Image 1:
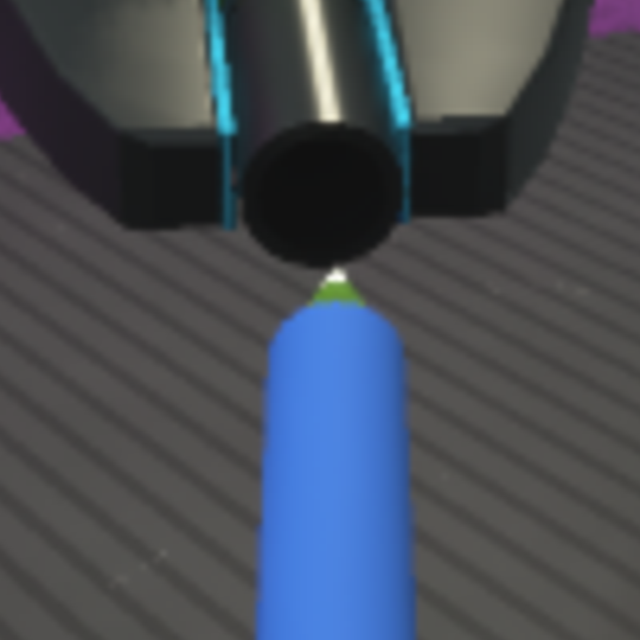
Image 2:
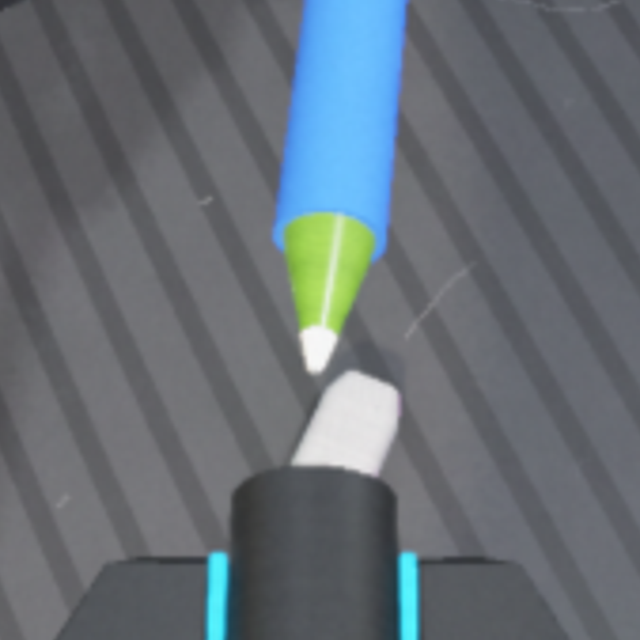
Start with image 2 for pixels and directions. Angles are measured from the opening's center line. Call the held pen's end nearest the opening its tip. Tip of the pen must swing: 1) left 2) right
2

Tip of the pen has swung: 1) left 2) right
1

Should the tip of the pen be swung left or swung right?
It should be swung right.

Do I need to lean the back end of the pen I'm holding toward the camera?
No.
